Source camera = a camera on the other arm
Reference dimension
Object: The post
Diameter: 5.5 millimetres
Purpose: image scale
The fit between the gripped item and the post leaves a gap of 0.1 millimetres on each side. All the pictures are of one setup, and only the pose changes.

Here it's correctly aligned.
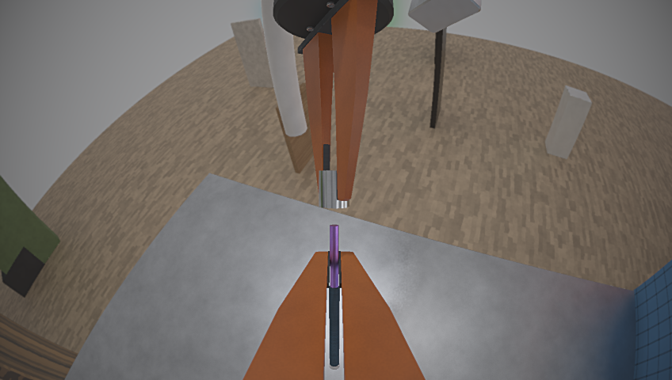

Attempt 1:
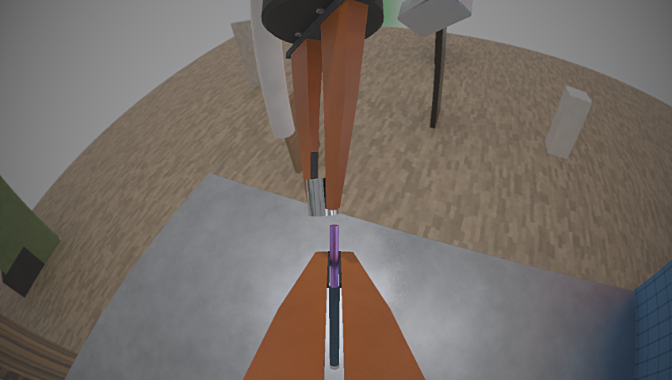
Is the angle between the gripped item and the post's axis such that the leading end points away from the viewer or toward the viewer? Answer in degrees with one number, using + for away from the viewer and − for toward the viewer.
-4

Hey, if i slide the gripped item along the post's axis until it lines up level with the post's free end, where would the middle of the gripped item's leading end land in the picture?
(323, 226)

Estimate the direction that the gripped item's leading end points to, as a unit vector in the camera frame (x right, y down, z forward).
[0.08, 1.00, 0.01]

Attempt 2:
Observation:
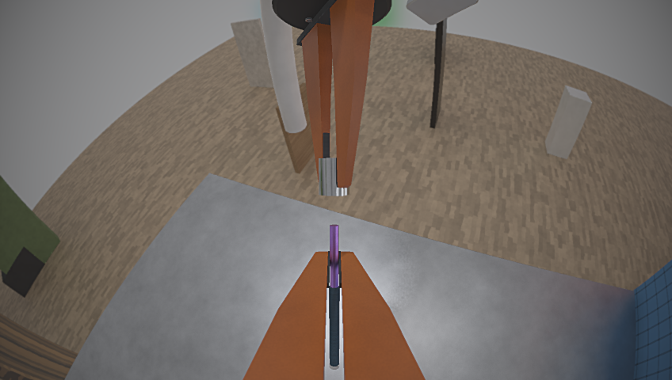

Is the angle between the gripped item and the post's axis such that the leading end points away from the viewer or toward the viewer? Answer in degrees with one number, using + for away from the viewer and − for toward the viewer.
0

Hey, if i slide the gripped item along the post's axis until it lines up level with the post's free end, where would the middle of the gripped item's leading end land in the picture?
(334, 225)

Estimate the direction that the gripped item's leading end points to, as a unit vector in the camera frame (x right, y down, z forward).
[0.01, 1.00, 0.09]

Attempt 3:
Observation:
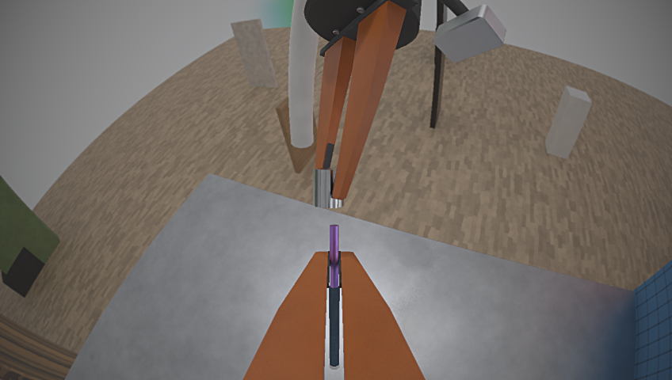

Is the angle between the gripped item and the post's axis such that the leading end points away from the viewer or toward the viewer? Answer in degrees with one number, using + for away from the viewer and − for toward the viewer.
4

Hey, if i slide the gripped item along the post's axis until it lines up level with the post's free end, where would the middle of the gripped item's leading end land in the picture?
(328, 226)

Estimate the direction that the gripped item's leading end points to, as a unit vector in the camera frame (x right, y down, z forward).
[-0.02, 0.99, 0.15]

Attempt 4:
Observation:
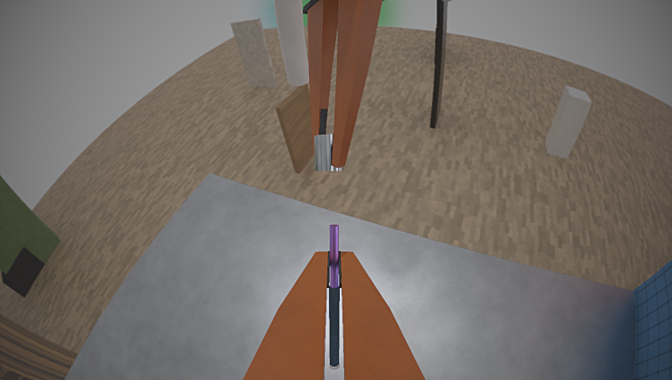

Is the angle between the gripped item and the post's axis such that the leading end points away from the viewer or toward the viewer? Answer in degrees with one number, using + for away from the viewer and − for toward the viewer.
0

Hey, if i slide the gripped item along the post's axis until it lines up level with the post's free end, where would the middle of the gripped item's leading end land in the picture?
(329, 223)

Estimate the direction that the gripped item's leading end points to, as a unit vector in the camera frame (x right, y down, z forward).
[0.02, 1.00, 0.09]

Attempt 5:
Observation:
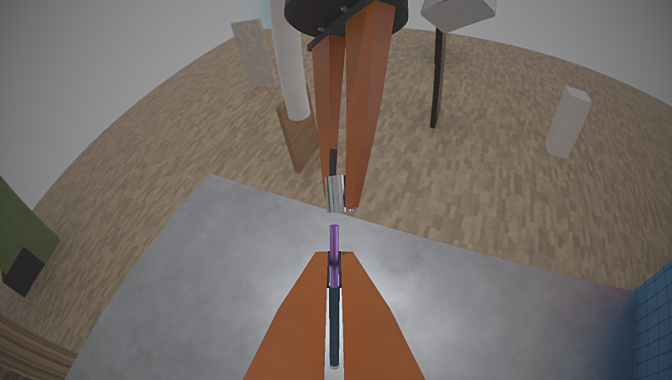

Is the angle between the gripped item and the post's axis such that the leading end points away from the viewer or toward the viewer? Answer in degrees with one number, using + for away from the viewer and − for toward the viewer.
-9

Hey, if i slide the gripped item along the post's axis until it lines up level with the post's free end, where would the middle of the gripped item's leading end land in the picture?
(342, 224)

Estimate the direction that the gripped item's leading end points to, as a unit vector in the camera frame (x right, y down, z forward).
[0.08, 0.99, -0.07]

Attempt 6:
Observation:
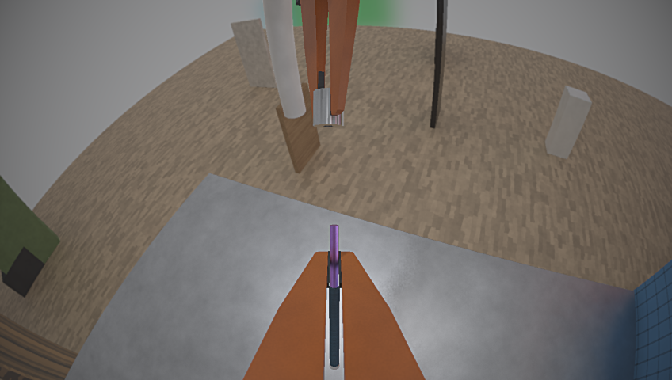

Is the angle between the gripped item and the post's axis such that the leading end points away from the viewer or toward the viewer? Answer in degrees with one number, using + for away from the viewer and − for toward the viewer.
0

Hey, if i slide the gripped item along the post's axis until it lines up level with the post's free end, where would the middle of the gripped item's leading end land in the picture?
(328, 225)

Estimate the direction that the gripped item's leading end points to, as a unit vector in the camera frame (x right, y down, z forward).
[0.00, 1.00, 0.08]

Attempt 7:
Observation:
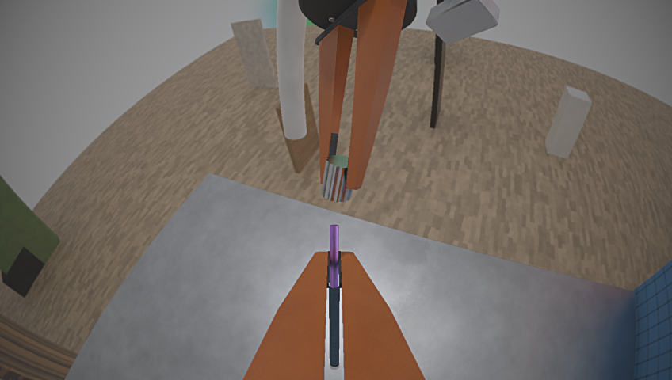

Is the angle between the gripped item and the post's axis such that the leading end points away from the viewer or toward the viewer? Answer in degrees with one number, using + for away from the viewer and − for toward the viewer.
24

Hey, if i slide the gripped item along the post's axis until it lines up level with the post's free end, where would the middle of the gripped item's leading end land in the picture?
(336, 225)

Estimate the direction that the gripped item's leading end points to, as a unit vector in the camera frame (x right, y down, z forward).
[-0.15, 0.87, 0.47]
